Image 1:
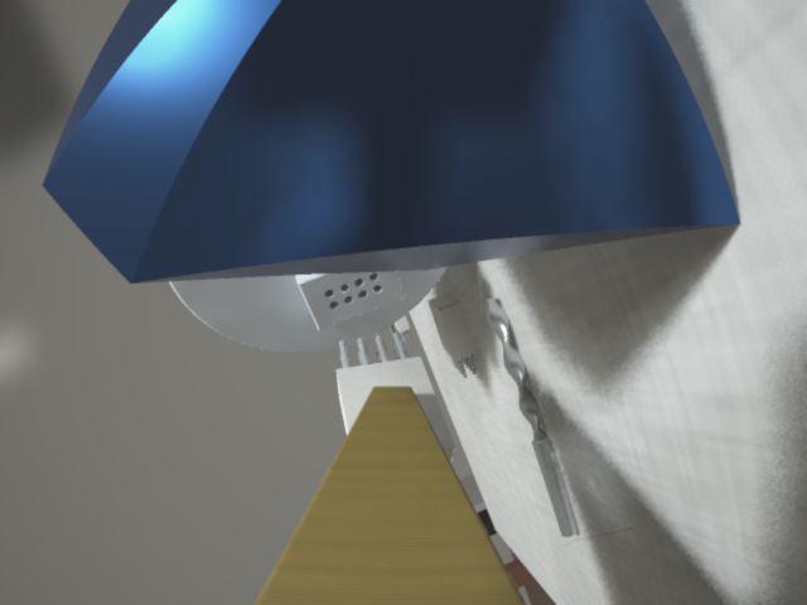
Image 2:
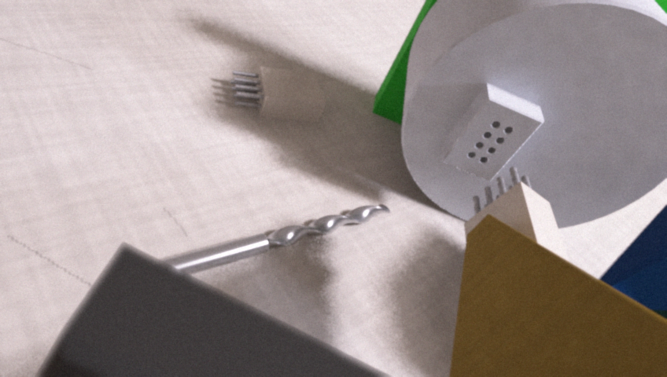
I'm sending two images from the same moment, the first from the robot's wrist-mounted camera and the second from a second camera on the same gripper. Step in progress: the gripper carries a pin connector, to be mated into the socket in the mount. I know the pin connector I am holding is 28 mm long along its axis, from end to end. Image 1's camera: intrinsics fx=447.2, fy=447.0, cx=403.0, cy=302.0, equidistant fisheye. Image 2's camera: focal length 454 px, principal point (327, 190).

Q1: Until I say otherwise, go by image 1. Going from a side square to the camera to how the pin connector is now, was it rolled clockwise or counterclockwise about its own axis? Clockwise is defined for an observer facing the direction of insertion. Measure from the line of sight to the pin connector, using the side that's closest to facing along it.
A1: clockwise

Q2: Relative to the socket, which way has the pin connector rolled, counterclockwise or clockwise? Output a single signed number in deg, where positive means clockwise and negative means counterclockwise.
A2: 13

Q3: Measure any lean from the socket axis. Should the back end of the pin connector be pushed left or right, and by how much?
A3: Right, 5°

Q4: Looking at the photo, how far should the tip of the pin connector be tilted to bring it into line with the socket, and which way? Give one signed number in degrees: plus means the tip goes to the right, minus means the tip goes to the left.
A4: -5°
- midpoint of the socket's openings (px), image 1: (353, 291)
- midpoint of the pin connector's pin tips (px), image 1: (369, 345)
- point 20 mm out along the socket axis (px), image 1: (378, 350)
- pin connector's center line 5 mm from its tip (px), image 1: (375, 364)
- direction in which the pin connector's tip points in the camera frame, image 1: [-0.24, -0.62, 0.74]
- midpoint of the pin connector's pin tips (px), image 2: (499, 188)
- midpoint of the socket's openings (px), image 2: (489, 143)
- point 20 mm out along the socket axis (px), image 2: (497, 198)
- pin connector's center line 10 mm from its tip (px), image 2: (506, 218)
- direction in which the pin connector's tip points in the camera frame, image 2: [0.16, -0.61, 0.77]
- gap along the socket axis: 17.8 mm
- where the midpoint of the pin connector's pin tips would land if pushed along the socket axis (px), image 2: (492, 140)
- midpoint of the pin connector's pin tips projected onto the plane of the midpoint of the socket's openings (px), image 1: (348, 293)

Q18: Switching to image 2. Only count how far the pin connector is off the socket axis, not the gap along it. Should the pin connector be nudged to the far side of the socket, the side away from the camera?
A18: Yes
